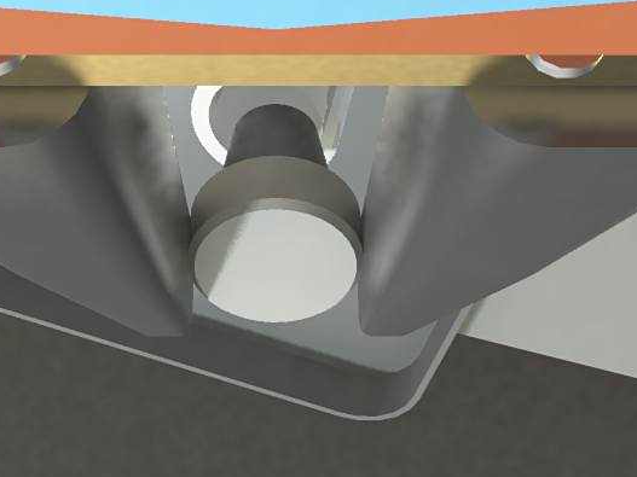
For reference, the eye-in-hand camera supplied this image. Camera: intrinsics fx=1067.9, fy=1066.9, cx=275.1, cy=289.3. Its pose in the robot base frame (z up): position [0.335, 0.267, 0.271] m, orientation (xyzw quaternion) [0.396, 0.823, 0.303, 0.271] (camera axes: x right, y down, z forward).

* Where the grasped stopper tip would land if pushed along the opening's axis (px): [279, 127]
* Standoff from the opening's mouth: 2.7 mm
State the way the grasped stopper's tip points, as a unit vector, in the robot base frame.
[0.11, -0.18, -0.98]
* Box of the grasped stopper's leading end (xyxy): [233, 104, 318, 170]
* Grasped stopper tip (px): [275, 138]
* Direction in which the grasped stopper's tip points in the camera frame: [0.00, -0.73, 0.68]
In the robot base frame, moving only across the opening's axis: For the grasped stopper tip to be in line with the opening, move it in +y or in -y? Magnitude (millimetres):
1.9 mm -y
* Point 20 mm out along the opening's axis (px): [234, 213]
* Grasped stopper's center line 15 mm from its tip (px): [275, 207]
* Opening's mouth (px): [265, 124]
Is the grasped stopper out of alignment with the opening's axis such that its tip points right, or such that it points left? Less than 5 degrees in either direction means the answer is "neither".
Left
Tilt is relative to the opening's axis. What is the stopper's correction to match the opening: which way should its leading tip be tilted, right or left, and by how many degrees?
Right, 12 degrees
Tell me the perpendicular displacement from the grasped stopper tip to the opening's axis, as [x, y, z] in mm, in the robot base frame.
[1.0, -1.9, 0.0]
